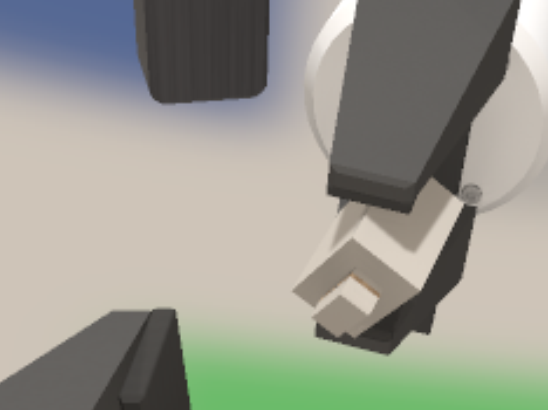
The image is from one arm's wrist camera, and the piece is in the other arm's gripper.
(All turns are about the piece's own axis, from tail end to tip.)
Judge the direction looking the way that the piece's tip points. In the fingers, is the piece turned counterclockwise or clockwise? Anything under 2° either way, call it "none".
Counterclockwise

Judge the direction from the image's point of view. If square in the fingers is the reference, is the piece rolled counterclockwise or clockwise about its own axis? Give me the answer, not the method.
Clockwise
